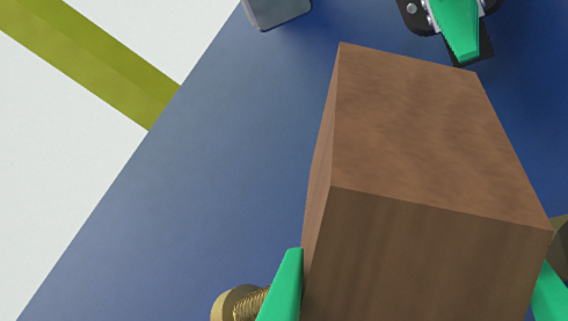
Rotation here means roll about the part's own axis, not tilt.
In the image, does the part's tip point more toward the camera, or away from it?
away
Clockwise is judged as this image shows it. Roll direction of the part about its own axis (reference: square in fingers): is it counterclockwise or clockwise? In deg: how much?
clockwise, 12°
